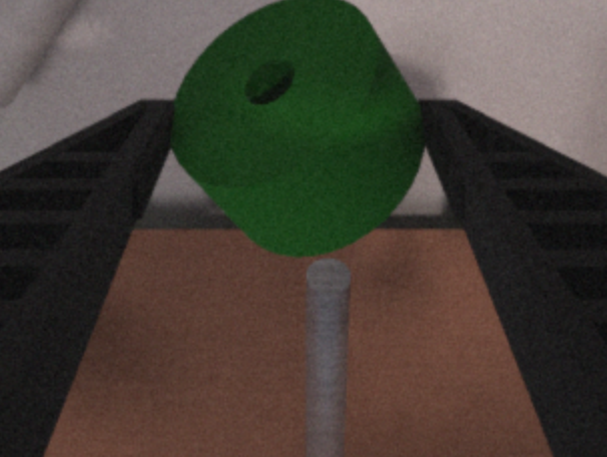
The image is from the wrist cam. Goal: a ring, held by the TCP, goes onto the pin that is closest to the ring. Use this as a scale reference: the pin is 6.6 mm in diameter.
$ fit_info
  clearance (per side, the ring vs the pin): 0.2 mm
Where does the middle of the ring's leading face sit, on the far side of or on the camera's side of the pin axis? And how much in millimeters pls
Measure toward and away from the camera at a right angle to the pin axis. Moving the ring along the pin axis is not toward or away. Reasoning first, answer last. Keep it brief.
Leading end at (324, 154), pin at (328, 275)
Gap along the axis ≈ 22.1 mm
Pushed straight on, it lands at (322, 273)
Its miss has a component of 2.1 px away from the camera
Scale that way ≈ 5.46 px/mm
Offset = 2.1 / 5.46 = 0.4 mm
Answer: Far side, 0.4 mm

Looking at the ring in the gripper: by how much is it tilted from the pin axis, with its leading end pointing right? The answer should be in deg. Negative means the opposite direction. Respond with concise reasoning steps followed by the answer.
Leading end at (324, 154)
10 mm back along its center line: (291, 111)
If it were straight, that would be at (325, 93)
The difference has a component of 33.3 px left
At about 7.65 px/mm, that's 33.3 / 7.65 = 4.4 mm
Its back end leans asin(4.4 / 10) = 26° that way, so its leading end points right
Answer: +26

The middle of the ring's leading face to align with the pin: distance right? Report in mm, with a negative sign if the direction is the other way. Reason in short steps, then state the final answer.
Leading end at (324, 154), pin at (328, 275)
Gap along the axis ≈ 22.1 mm
Pushed straight on, it lands at (322, 273)
Its miss has a component of 5.8 px left
Scale that way ≈ 6.77 px/mm
Offset = 5.8 / 6.77 = 0.9 mm
Answer: +0.9

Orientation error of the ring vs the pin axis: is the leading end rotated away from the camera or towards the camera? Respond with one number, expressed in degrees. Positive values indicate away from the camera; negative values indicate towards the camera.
+14
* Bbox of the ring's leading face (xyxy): [231, 68, 426, 257]
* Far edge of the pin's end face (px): (328, 258)
